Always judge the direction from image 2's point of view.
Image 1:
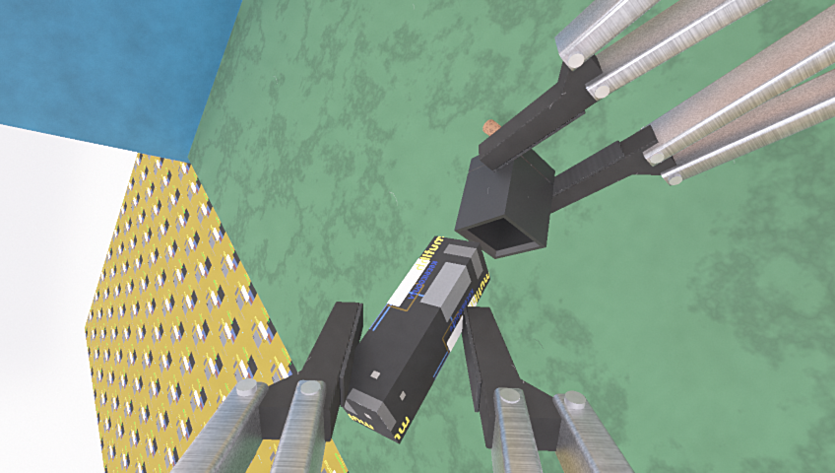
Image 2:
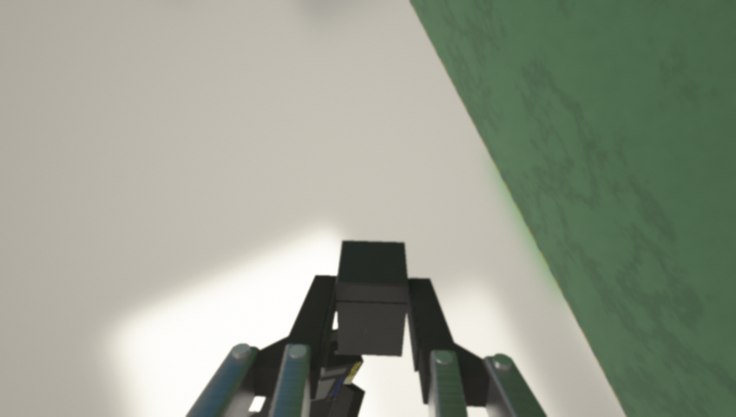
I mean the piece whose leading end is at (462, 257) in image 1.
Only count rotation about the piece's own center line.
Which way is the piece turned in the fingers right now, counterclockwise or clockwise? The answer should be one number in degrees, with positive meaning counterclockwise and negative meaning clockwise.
-21.8
